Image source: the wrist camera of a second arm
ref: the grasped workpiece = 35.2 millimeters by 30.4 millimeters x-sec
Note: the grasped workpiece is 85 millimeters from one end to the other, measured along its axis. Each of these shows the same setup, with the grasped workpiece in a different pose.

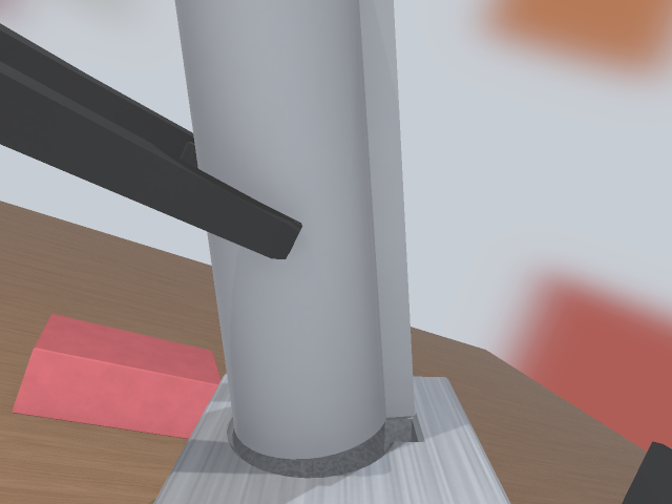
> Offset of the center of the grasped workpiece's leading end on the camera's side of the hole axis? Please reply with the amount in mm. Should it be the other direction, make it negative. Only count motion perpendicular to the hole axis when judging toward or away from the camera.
-0.1
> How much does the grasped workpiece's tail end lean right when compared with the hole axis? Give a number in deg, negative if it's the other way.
-5
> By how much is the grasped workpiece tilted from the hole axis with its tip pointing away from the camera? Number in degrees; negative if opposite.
+1
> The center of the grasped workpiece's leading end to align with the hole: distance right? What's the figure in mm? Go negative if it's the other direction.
+0.1
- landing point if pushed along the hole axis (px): (311, 424)

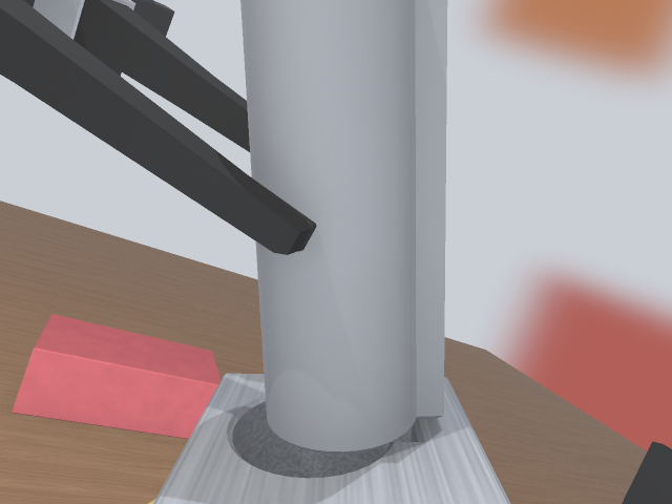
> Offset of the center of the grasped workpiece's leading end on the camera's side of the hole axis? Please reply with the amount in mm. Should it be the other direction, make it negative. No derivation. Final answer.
-2.4
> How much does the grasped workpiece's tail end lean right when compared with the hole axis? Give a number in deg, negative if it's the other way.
-3
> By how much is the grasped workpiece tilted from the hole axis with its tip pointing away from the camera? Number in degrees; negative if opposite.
-1
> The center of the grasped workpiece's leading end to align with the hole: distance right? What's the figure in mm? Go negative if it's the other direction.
-5.9
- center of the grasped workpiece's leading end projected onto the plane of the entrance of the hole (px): (341, 418)

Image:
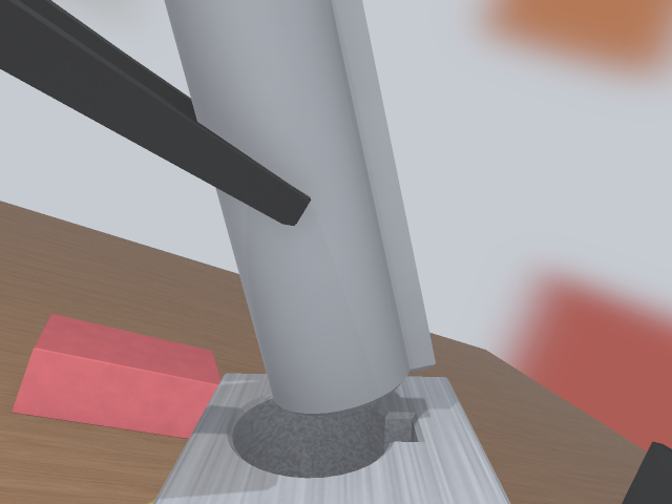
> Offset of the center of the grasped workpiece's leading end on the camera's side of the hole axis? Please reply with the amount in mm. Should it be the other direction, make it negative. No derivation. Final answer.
-9.1
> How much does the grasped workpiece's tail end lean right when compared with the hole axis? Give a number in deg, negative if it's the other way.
-14
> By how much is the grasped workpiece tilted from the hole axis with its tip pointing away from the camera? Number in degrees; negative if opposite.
-1
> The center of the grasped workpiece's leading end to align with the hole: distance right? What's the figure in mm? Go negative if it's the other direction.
-6.1
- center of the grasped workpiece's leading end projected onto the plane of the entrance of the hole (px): (341, 402)

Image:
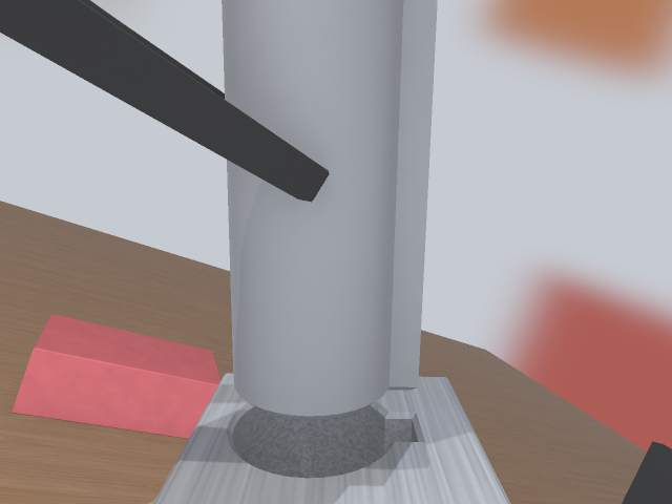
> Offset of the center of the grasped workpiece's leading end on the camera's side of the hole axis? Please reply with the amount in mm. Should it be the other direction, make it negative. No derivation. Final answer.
0.0
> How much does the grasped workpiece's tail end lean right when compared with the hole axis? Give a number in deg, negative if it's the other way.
0
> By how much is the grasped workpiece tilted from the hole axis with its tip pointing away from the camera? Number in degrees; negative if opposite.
0
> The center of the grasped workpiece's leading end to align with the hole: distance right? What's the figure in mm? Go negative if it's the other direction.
0.0
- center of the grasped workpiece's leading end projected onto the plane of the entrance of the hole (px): (312, 424)

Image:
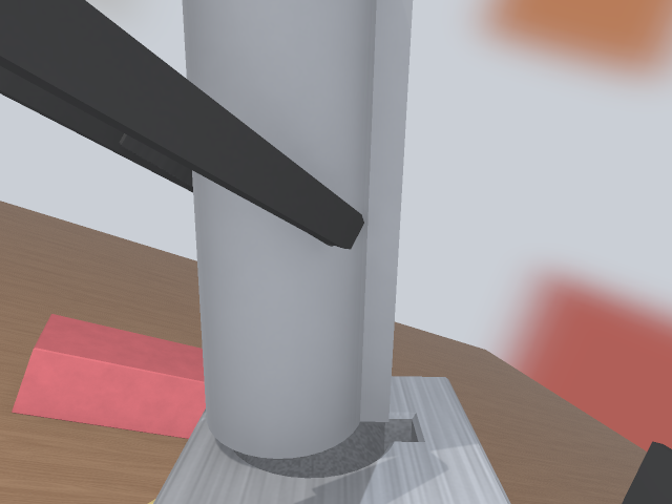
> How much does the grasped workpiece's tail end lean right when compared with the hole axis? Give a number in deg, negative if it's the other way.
0
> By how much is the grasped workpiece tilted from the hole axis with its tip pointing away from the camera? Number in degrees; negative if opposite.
+4
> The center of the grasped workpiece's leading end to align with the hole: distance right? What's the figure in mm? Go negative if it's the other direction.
+5.3
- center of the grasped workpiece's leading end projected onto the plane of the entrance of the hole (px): (285, 425)

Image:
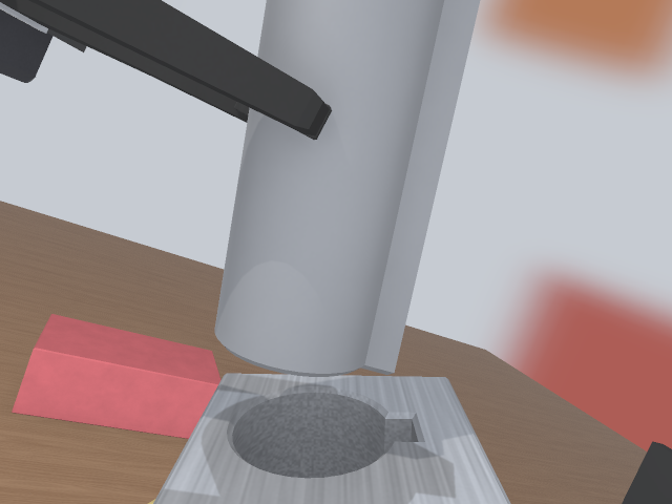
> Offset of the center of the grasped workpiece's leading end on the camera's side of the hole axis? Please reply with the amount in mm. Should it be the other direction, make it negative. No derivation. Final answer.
-0.6
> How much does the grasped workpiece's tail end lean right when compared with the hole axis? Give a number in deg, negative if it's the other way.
+10
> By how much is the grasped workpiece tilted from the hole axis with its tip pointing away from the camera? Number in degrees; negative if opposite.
0
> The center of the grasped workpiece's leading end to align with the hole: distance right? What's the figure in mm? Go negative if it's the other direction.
+3.8
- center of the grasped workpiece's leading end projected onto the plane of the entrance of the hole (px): (293, 423)

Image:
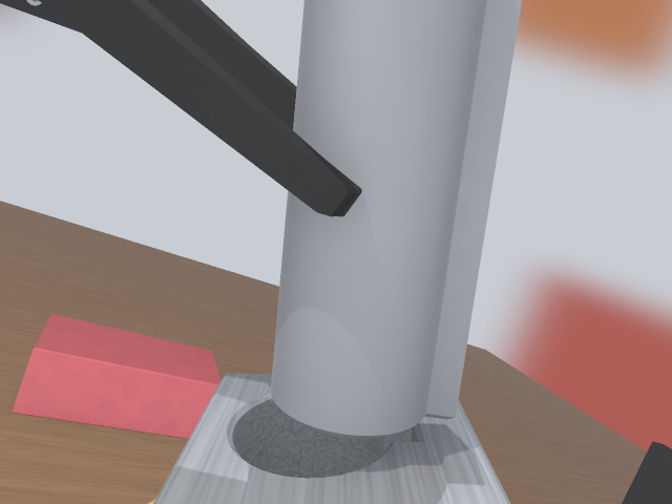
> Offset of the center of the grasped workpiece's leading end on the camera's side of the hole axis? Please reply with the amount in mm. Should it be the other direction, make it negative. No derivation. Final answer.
+1.1
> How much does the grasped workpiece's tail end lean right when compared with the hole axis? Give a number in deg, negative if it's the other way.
+5
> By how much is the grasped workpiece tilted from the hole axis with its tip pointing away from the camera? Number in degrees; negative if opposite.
-1
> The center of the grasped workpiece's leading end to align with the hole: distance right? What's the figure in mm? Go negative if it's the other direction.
-7.0
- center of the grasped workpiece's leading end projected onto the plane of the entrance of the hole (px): (347, 427)

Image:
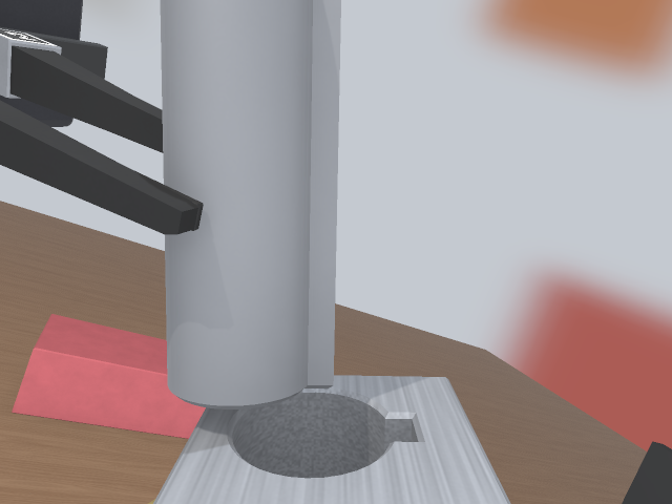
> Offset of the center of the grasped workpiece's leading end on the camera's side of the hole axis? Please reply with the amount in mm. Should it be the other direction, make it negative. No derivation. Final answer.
-11.3
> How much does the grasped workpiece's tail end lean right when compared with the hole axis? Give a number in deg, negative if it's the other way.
+1
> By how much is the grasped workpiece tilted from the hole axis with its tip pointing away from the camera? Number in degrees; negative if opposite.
-5
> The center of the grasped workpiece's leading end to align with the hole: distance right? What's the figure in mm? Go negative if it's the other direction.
+14.6
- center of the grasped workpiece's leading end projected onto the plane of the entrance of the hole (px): (241, 400)
